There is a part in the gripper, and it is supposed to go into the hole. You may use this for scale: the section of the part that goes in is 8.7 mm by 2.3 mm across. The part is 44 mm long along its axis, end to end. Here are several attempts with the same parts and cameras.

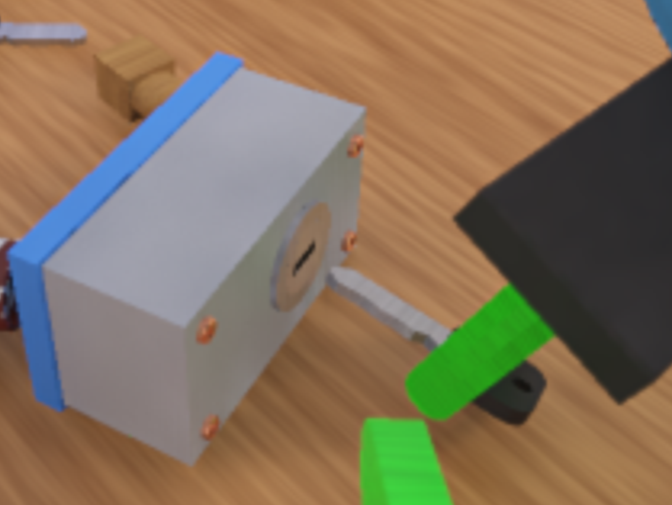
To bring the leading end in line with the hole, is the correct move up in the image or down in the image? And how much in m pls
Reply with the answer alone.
0.001 m up
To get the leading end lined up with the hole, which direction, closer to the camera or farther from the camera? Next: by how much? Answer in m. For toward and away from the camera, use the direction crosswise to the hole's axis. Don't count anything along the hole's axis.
0.001 m closer
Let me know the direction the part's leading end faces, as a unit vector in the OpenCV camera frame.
[-0.81, -0.51, 0.27]

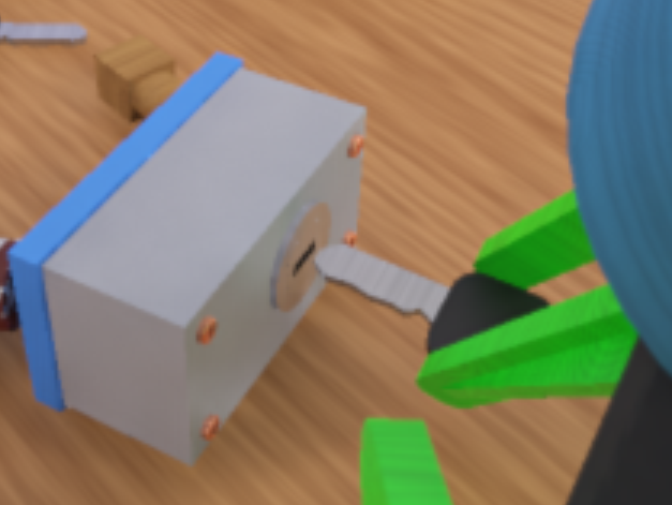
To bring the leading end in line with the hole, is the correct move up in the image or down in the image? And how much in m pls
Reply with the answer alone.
0.001 m down
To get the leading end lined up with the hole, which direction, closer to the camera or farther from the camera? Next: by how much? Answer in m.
0.002 m farther
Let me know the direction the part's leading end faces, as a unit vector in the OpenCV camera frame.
[-0.86, -0.36, 0.37]

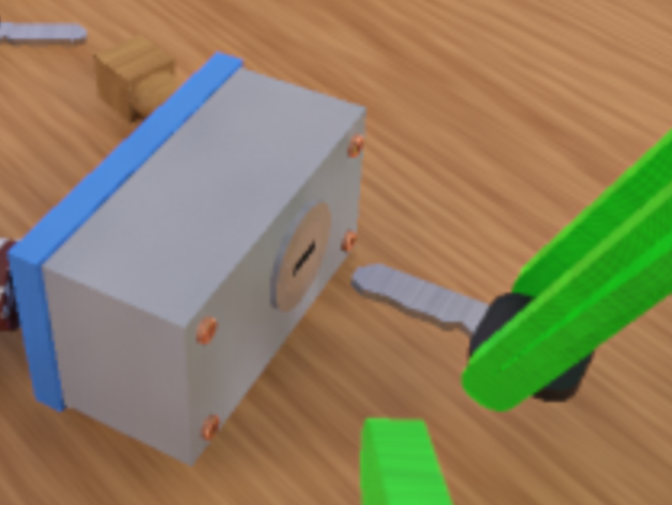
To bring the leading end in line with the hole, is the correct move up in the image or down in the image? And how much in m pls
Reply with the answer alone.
0.000 m
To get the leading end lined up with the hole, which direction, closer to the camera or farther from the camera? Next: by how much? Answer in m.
0.000 m
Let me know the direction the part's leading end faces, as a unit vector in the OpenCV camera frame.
[-0.86, -0.32, 0.40]

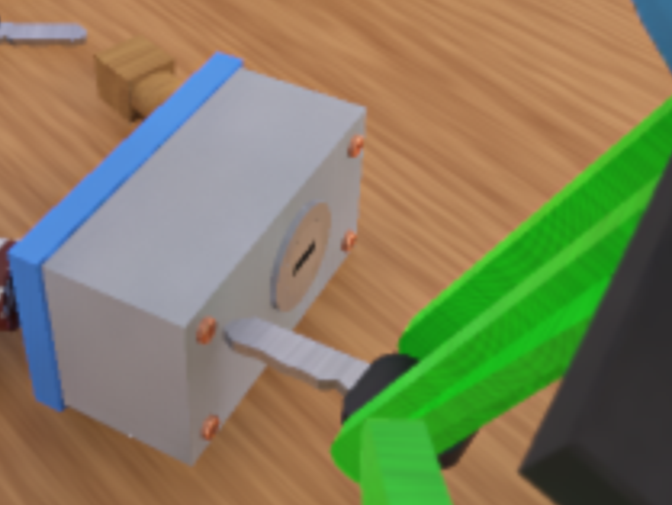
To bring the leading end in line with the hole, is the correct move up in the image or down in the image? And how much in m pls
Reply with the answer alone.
0.017 m up
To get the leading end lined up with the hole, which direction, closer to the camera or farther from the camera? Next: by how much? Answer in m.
0.026 m farther
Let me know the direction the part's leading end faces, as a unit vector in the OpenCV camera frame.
[-0.84, -0.31, 0.44]

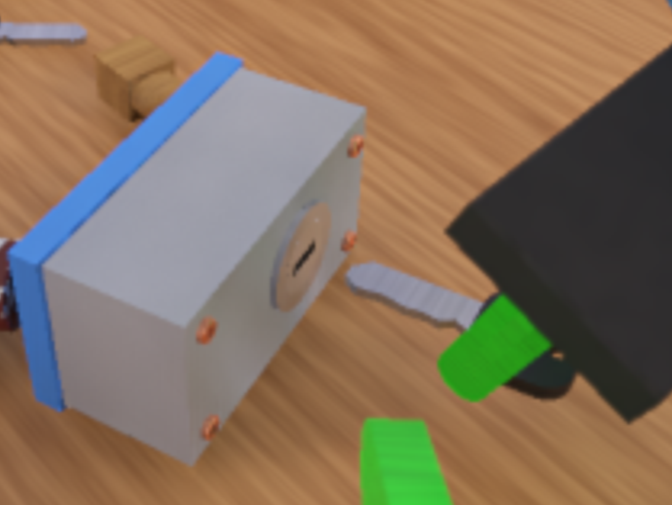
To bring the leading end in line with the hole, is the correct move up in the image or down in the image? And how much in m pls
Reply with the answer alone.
0.000 m
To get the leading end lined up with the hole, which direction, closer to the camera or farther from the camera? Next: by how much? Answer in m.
0.000 m
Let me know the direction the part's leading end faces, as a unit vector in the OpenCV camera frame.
[-0.86, -0.32, 0.40]

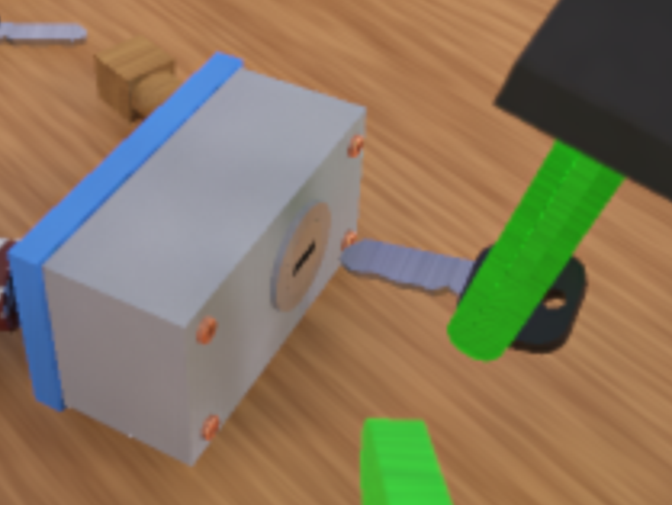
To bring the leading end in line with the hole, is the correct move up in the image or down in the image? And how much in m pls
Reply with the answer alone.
0.003 m down
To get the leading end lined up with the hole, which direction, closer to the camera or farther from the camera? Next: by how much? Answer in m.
0.001 m closer
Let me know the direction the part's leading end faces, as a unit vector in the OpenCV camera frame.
[-0.84, -0.17, 0.52]

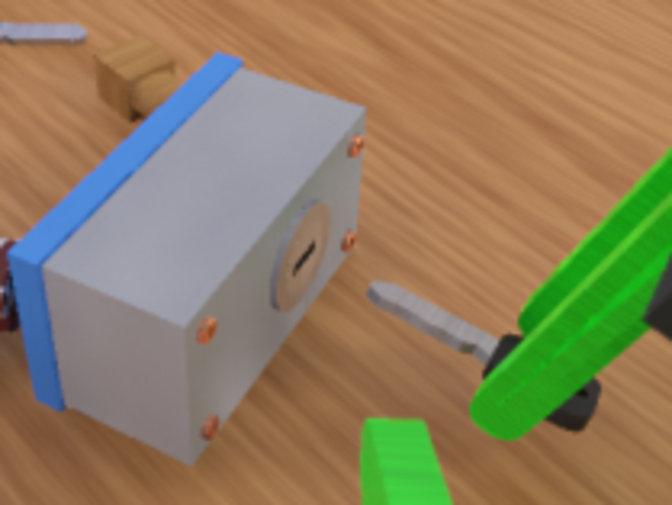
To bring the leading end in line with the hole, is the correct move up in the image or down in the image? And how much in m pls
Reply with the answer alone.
0.001 m up
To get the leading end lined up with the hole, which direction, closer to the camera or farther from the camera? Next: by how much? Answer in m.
0.001 m farther
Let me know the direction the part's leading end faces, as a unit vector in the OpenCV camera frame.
[-0.85, -0.46, 0.27]

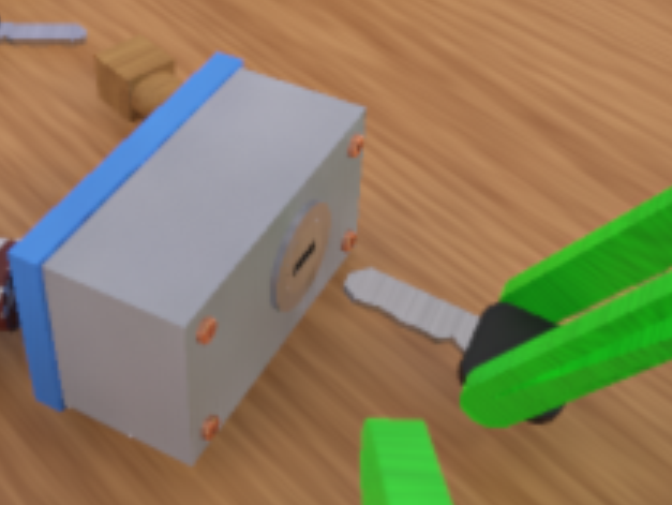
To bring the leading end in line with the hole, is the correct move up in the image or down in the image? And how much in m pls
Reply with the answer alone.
0.001 m up
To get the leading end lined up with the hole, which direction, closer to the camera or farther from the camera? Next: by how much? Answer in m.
0.000 m
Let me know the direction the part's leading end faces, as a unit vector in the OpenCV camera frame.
[-0.89, -0.41, 0.20]
